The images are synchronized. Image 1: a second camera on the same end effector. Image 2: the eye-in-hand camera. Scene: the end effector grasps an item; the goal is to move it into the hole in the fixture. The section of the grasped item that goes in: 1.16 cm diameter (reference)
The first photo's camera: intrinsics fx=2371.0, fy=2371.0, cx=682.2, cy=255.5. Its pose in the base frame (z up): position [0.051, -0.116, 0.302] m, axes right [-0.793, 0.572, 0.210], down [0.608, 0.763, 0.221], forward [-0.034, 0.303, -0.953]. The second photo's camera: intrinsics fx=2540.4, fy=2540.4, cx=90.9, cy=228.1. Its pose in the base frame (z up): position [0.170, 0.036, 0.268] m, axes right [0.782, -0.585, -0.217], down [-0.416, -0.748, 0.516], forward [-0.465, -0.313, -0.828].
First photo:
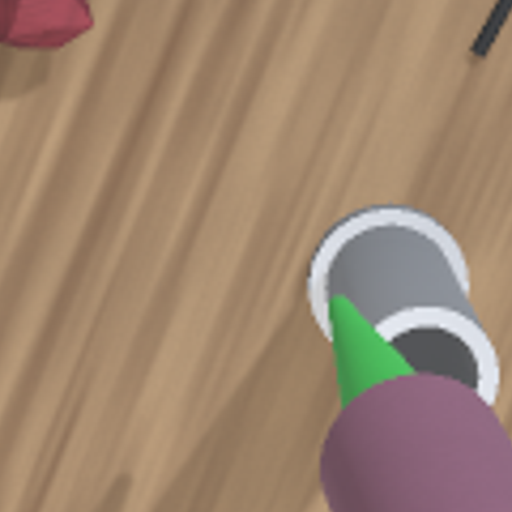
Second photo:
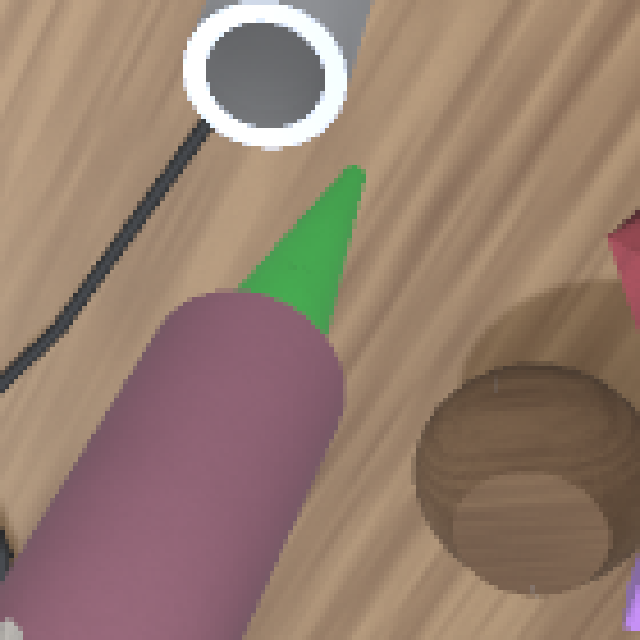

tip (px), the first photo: (338, 305)
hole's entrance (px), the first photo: (425, 378)
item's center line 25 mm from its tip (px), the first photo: (378, 388)
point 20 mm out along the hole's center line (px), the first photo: (446, 430)
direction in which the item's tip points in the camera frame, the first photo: [-0.29, -0.31, 0.90]
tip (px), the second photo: (354, 175)
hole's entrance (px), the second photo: (264, 75)
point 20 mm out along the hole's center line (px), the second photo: (230, 176)
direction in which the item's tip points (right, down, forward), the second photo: [0.30, -0.42, 0.86]
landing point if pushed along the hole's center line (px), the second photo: (356, 166)
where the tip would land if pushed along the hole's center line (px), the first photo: (336, 301)
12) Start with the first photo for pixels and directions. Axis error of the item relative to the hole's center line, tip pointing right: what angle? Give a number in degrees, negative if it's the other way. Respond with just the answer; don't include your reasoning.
-3
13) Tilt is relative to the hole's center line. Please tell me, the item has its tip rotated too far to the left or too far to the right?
Too far to the left.
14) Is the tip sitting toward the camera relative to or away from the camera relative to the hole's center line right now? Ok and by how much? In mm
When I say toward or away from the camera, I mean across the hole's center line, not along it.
11.7 mm toward
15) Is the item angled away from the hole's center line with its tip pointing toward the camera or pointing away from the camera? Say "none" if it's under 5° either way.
toward
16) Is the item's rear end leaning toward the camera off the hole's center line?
no
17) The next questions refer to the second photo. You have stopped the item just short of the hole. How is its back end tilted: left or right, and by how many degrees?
Left, 6°
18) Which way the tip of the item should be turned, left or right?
It should be turned to the left.
